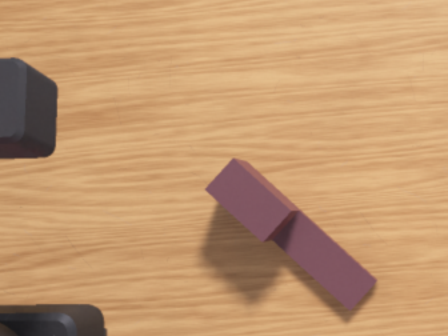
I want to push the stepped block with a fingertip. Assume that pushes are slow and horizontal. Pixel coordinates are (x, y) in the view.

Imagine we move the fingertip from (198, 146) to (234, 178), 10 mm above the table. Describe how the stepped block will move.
It slides along with almost no turn.
